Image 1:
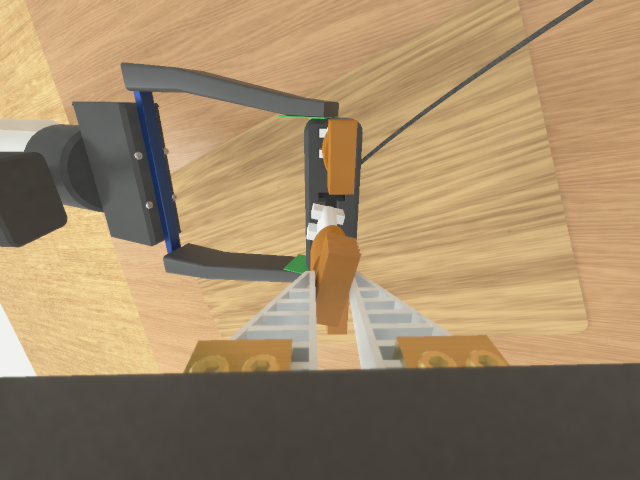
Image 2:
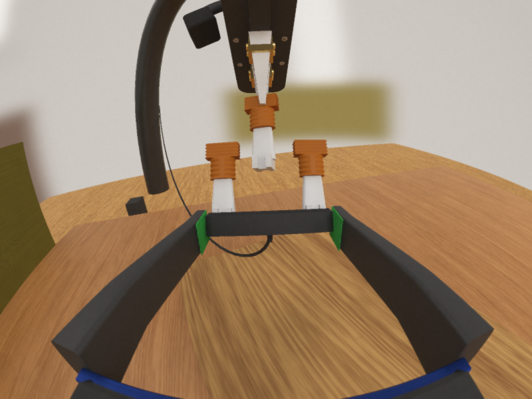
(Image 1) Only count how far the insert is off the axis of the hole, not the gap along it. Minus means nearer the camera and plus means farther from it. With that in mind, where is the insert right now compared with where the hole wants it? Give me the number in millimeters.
-3.2 mm
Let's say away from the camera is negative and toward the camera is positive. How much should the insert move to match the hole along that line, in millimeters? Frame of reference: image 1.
-3.2 mm
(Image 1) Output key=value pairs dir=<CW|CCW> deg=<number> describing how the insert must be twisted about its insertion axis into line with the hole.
dir=CCW deg=13.0
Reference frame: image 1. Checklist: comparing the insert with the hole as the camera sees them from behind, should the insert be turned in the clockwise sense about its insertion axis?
No
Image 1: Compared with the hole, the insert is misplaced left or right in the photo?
Left
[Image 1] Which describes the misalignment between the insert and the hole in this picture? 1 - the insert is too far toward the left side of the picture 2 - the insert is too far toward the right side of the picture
1
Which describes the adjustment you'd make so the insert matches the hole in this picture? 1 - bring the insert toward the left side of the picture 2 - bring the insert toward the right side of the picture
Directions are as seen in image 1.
2
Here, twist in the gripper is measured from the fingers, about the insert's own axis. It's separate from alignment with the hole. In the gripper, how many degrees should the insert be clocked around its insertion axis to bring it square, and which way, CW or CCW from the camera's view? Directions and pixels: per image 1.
13.0° CCW
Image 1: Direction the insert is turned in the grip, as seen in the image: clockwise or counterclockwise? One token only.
clockwise
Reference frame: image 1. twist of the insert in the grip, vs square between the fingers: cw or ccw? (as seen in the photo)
cw
